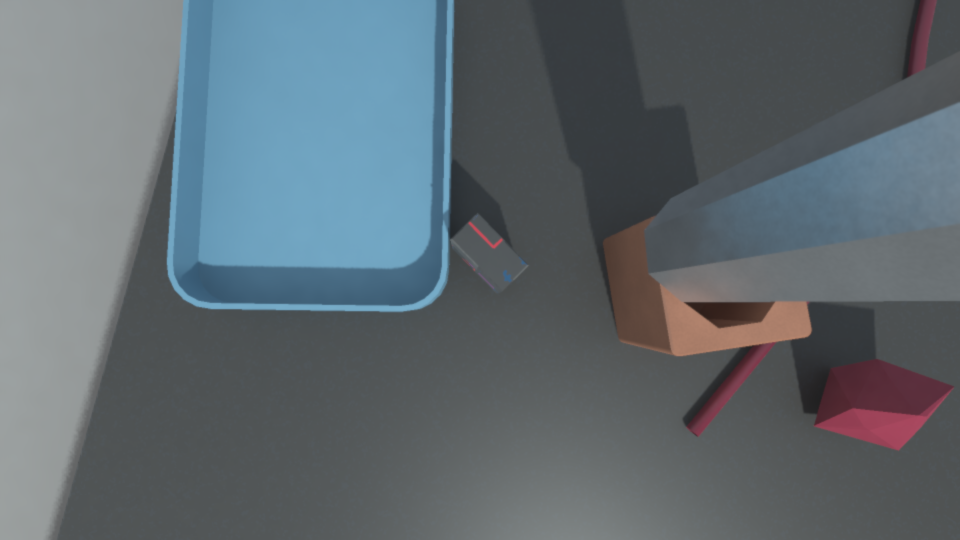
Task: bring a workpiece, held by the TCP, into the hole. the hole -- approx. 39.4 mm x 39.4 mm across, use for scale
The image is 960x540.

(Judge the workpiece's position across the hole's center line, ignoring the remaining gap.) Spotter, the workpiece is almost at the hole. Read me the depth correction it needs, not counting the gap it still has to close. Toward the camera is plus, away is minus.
-11.1 mm
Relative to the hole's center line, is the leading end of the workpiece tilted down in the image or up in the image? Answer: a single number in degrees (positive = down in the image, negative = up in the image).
0
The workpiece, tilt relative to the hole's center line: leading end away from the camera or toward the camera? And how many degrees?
0°
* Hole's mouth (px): (730, 272)
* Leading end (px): (697, 248)
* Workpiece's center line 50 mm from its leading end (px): (790, 226)
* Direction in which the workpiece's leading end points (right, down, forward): [-0.03, 0.07, 1.00]
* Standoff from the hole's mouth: 1.2 mm
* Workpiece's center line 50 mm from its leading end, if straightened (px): (790, 226)
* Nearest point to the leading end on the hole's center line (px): (732, 272)
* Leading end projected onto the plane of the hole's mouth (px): (696, 248)
